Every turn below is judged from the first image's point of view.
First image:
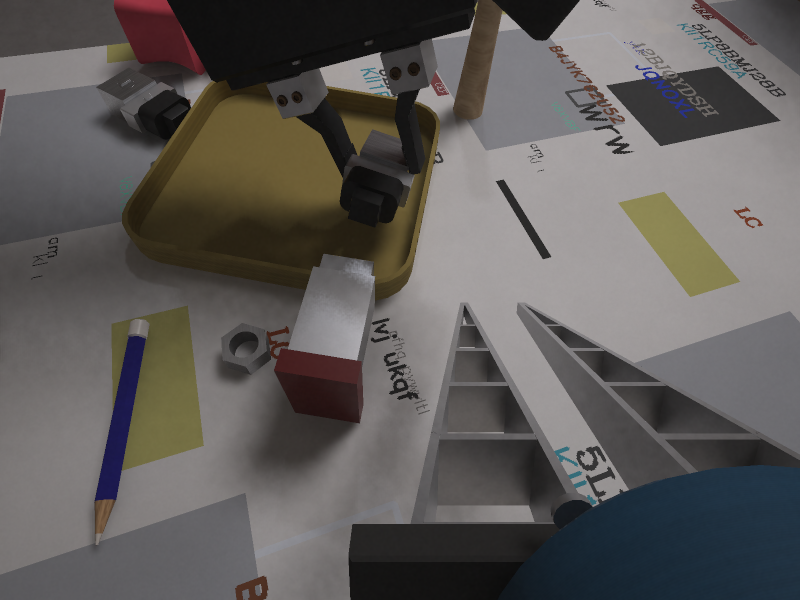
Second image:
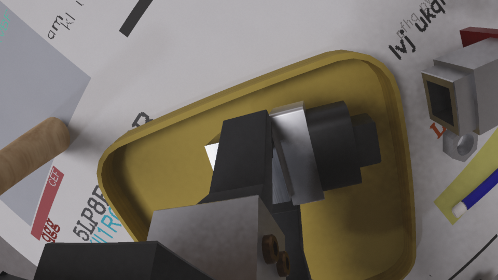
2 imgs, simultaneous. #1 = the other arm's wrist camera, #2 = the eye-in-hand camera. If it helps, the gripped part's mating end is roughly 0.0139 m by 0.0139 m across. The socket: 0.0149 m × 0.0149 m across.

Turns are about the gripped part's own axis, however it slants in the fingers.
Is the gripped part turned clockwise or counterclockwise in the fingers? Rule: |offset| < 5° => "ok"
clockwise

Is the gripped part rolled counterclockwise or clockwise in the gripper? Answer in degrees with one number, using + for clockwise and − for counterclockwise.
30
